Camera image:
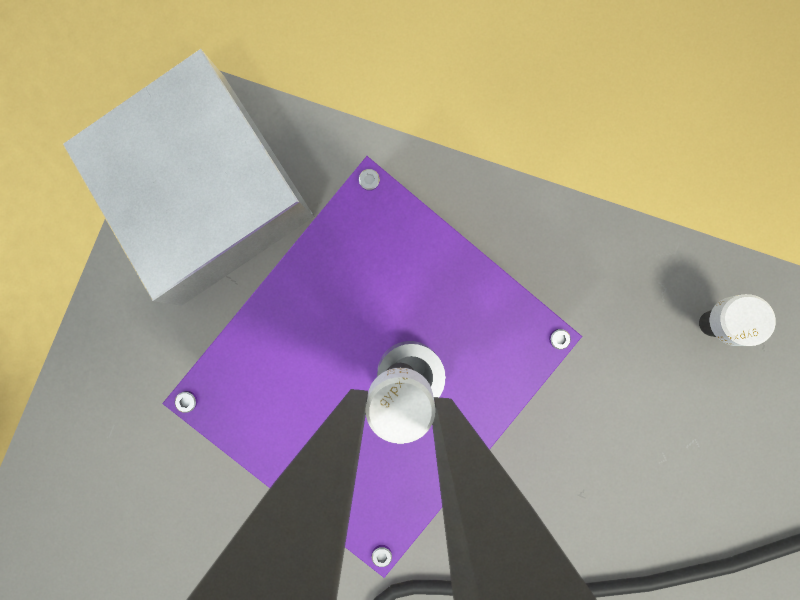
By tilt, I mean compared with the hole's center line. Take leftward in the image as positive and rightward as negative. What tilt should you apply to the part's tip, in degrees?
3°
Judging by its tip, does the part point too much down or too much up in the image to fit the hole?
up
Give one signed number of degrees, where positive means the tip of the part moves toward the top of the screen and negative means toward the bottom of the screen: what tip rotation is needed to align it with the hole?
-8
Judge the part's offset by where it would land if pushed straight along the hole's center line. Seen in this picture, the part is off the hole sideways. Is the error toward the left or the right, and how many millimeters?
Toward the left, 3.4 mm
